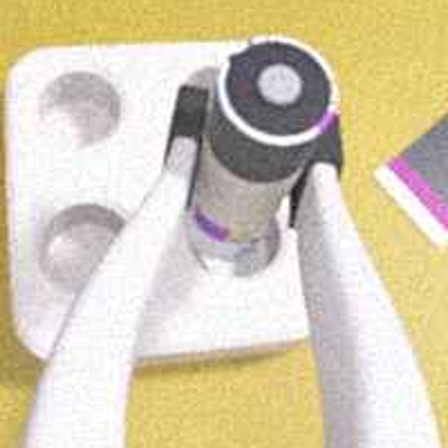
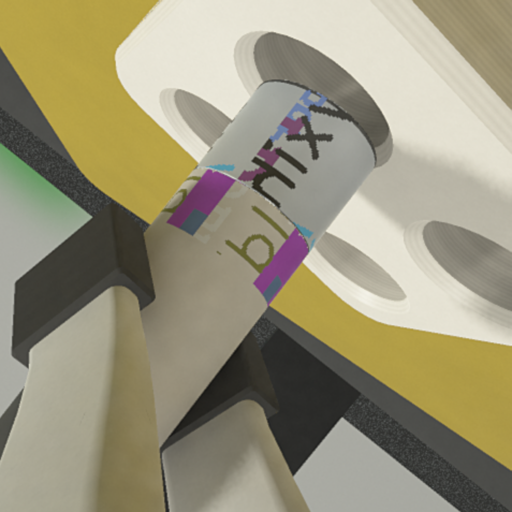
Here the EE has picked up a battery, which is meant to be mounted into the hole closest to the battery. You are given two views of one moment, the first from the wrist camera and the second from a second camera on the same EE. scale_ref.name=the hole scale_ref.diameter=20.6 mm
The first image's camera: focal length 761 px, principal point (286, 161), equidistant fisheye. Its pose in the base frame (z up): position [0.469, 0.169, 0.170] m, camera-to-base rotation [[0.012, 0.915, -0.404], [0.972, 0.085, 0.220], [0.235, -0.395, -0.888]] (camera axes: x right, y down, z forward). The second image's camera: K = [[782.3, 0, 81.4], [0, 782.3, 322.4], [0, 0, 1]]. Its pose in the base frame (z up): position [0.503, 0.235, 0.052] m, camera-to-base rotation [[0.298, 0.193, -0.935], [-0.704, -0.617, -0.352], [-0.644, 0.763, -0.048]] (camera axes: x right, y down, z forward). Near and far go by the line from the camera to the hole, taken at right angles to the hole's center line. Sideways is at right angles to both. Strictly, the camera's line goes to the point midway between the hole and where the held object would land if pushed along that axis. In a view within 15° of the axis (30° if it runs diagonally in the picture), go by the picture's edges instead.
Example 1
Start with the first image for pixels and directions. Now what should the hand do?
Shift the battery 4 mm to the right. Then slide it straight in.
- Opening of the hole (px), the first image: (239, 232)
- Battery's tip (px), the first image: (224, 223)
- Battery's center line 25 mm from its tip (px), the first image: (240, 183)
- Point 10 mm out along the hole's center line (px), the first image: (247, 217)
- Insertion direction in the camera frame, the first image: [-0.24, 0.39, 0.89]
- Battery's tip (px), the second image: (316, 126)
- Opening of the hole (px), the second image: (309, 103)
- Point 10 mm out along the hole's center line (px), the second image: (259, 163)
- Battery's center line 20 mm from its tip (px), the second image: (223, 246)
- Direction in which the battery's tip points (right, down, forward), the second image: [0.61, -0.79, 0.05]
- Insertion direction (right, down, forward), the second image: [0.64, -0.76, 0.05]
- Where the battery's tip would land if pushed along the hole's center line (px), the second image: (318, 123)
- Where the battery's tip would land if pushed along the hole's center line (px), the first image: (223, 224)
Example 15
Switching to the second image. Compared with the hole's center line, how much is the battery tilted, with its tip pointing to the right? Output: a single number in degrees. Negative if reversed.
-2
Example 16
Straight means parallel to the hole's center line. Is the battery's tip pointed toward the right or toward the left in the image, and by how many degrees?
Toward the left, 2°
